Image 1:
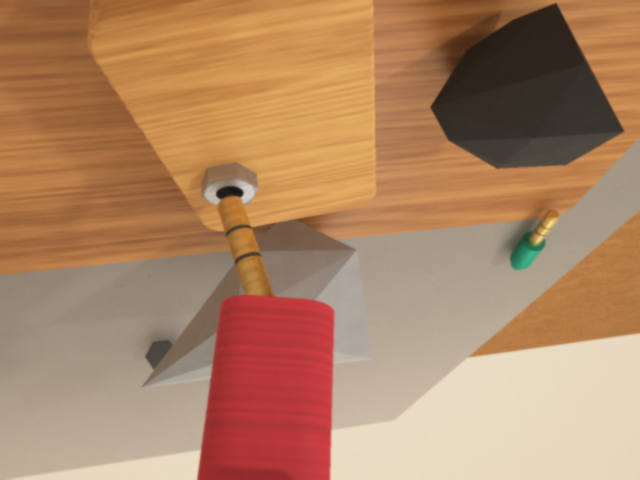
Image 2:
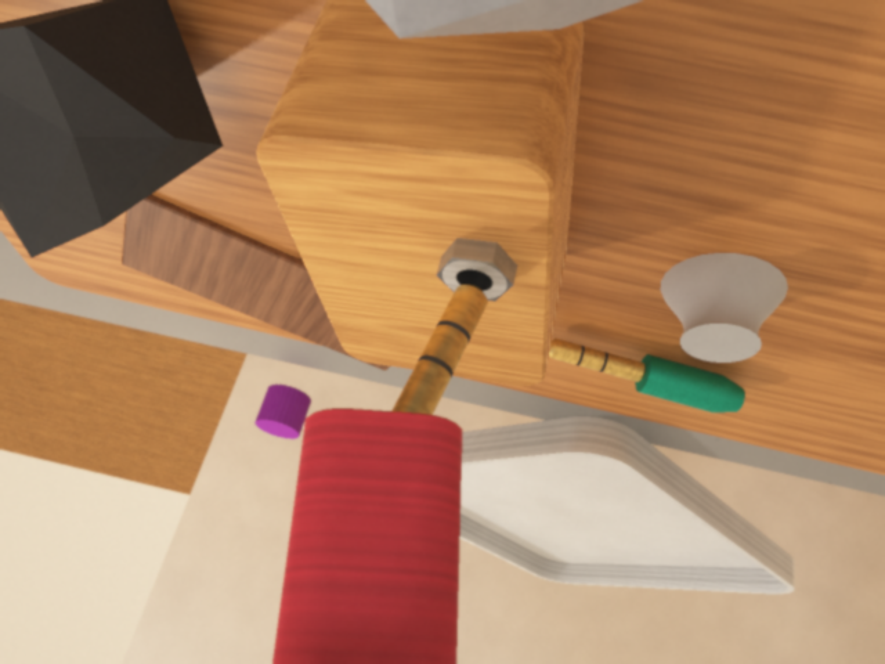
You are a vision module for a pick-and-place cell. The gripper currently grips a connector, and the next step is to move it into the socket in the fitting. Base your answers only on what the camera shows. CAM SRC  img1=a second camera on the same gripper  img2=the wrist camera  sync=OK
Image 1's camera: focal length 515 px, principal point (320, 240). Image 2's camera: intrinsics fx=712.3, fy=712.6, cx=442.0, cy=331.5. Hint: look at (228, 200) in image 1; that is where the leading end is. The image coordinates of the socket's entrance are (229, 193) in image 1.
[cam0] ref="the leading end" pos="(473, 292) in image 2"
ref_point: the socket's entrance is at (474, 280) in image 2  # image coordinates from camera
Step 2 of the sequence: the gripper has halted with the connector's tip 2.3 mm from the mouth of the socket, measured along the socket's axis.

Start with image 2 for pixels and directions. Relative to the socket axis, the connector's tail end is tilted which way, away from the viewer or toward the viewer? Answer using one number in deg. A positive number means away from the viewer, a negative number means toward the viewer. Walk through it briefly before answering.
If it were straight, the connector would be seen about 58° from end-on
It's seen about 58° from end-on
Its tail end leans 58 - 58 = 0°
Answer: 0
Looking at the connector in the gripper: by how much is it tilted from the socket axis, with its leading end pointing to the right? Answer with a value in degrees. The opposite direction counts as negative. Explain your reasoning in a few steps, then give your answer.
Leading end at (473, 292)
20 mm back along its center line: (427, 383)
If it were straight, that would be at (450, 391)
The difference has a component of 23.9 px to the left
At about 5.97 px/mm, that's 23.9 / 5.97 = 4.0 mm
Its tail end leans asin(4.0 / 20) = 12° that way, so its leading end points to the right
Answer: 12
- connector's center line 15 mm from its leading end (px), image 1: (245, 253)
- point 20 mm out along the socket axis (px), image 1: (235, 266)
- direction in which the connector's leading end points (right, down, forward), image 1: [-0.34, -0.85, 0.40]
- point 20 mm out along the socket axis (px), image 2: (450, 377)
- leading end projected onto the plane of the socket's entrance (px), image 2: (476, 282)
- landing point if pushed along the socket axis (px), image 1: (228, 192)
